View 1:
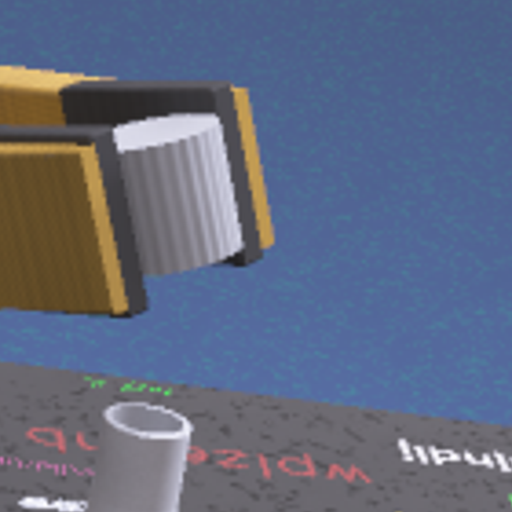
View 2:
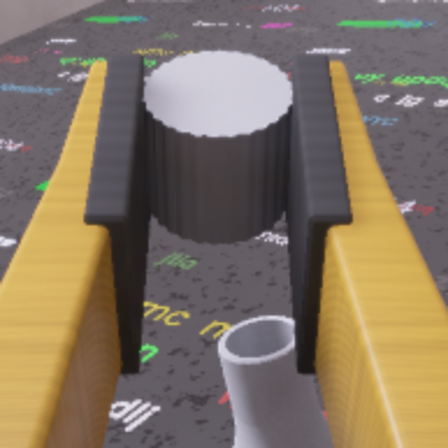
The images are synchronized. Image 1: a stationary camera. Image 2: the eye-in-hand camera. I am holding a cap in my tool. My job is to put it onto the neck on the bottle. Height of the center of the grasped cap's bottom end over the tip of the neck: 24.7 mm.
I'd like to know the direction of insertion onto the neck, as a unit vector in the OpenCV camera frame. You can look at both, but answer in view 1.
[-0.18, 0.88, 0.44]
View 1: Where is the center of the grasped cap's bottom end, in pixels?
(175, 256)
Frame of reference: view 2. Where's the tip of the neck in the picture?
(260, 338)
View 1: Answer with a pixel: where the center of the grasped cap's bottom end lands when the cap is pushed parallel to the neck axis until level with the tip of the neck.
(147, 415)
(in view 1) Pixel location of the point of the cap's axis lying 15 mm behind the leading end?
(154, 154)
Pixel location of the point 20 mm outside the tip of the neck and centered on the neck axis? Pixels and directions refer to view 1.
(169, 291)
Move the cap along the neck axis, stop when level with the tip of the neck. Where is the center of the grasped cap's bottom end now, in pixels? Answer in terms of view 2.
(251, 344)
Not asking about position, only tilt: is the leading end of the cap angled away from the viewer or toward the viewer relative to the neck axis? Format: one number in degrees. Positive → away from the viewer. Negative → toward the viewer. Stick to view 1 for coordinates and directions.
-2
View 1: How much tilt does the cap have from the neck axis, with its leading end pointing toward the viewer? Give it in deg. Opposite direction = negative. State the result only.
2
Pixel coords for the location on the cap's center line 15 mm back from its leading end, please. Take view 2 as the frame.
(217, 110)
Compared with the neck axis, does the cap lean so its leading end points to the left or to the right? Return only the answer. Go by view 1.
Right
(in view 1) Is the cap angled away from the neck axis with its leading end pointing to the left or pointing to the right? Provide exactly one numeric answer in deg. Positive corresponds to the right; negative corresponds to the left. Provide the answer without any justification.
20
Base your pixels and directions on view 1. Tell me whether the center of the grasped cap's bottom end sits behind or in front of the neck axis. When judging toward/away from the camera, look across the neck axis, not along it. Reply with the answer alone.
Behind
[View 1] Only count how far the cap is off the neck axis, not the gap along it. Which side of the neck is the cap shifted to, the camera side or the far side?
The far side, 1.9 mm.
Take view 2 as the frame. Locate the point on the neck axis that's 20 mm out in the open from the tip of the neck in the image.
(234, 221)
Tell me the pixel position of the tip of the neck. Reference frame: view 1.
(147, 419)
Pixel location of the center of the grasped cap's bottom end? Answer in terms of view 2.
(217, 197)
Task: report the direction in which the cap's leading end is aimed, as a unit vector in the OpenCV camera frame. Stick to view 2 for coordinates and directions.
[0.00, 0.82, 0.58]
